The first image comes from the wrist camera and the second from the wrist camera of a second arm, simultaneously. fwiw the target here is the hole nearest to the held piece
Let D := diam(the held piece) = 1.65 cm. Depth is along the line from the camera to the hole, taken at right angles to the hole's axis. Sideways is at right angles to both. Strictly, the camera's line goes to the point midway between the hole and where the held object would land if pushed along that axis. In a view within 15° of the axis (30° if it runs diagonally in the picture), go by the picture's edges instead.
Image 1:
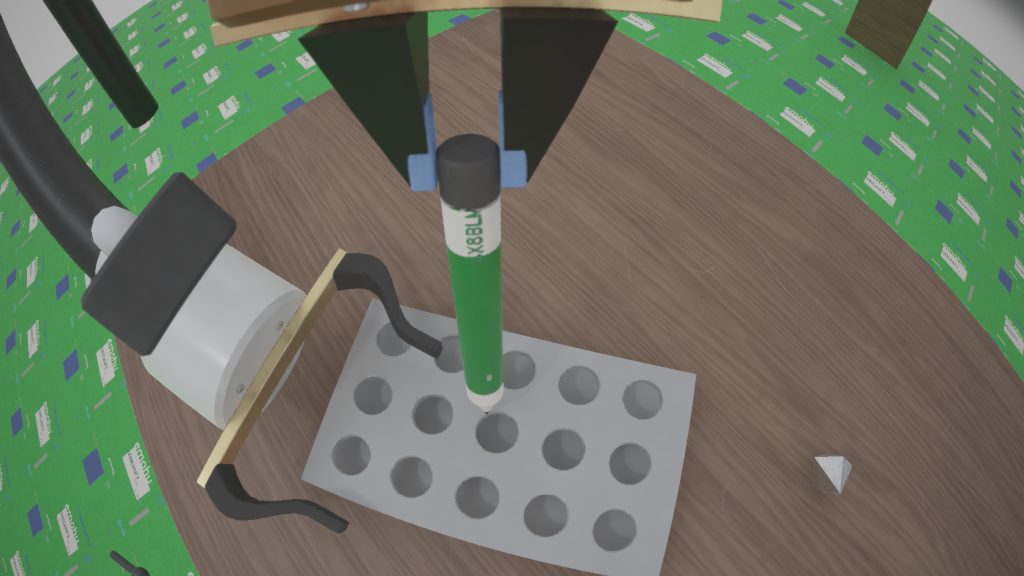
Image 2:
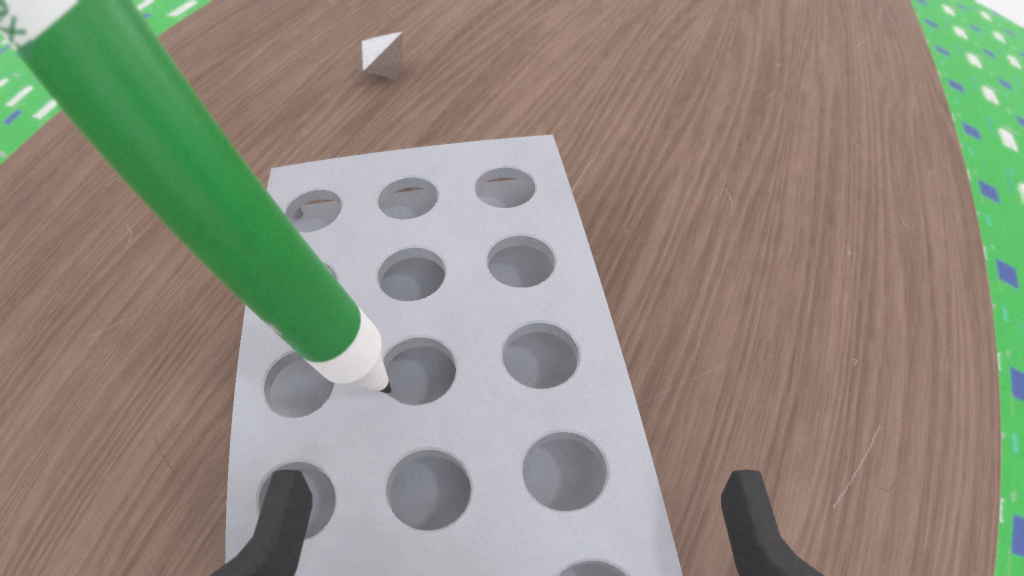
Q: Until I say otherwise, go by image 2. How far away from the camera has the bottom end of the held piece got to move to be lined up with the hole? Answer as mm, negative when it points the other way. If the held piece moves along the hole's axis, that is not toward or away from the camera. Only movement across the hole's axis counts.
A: 5.2

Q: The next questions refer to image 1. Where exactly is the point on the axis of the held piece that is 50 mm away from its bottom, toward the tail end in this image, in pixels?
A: [482, 358]

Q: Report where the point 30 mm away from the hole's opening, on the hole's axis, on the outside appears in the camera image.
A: [492, 419]

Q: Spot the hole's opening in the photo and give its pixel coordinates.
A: [496, 432]

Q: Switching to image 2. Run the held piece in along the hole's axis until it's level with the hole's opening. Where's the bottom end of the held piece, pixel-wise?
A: [390, 395]

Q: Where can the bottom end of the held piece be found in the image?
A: [388, 390]

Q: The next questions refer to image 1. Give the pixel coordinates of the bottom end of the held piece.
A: [486, 412]

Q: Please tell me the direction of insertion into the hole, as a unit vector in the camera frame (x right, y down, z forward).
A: [0.05, 0.48, 0.87]

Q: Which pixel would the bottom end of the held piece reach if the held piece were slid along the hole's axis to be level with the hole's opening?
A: [487, 413]

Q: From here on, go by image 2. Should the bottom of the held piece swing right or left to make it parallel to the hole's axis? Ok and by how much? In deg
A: left, 13 deg

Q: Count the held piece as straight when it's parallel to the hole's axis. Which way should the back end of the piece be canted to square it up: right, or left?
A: It should be canted right.

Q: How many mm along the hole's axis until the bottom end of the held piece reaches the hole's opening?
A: 2.7 mm

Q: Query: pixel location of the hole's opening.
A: [417, 368]
